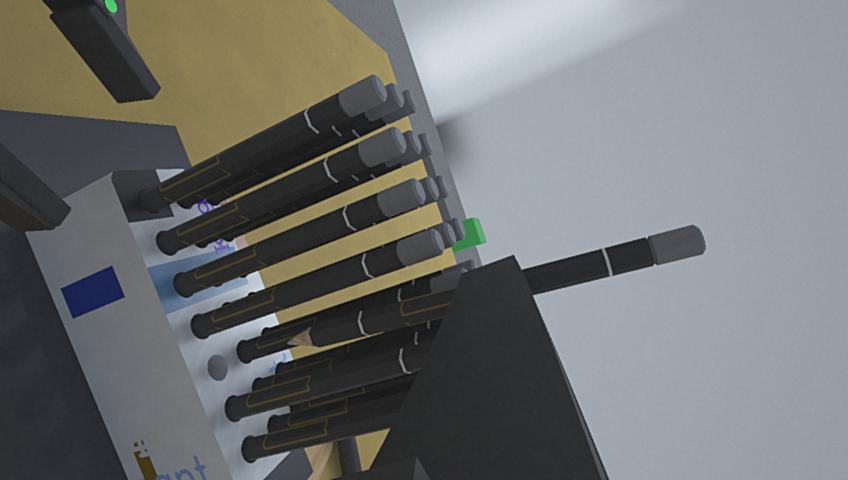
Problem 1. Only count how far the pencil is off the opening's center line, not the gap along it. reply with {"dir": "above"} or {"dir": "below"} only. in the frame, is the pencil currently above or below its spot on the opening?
{"dir": "above"}

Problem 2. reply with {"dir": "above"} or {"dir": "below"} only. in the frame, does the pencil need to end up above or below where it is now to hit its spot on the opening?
{"dir": "below"}

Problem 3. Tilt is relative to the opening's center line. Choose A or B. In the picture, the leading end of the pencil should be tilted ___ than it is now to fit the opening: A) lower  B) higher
A

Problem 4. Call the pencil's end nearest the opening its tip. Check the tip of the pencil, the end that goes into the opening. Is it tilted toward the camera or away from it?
Toward the camera

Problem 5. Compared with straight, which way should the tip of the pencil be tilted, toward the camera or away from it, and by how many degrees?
Away from the camera, 3.1°

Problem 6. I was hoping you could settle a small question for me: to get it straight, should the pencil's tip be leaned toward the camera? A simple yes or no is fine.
No
